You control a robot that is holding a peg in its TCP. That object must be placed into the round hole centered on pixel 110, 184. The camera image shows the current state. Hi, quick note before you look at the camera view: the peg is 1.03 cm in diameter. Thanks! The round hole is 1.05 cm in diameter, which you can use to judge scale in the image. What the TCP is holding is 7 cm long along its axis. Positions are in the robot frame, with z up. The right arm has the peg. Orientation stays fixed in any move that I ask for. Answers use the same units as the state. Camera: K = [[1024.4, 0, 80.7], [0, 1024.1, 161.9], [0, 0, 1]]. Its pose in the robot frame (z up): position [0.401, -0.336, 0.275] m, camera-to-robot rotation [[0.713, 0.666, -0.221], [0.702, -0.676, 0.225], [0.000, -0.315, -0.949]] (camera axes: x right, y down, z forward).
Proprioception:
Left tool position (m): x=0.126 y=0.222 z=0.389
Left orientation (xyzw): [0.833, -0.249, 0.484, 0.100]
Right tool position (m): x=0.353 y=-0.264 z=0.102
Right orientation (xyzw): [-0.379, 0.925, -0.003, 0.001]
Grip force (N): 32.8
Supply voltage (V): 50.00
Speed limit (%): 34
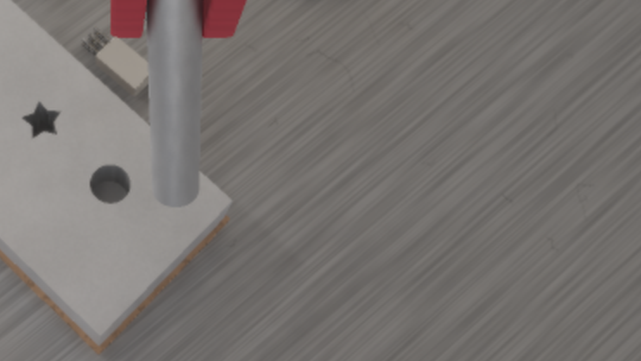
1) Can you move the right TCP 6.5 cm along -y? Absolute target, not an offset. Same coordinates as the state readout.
x=0.353 y=-0.329 z=0.102
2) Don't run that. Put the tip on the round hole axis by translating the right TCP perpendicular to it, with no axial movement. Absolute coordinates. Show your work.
Now at x=0.353 y=-0.264 z=0.102
Move by x=-0.018 y=0.000 z=0.000
x: 0.353 - 0.018 = 0.335
y: -0.264 + 0.000 = -0.264
z: 0.102 + 0.000 = 0.102
Answer: x=0.335 y=-0.264 z=0.102
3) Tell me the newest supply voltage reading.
50.00 V
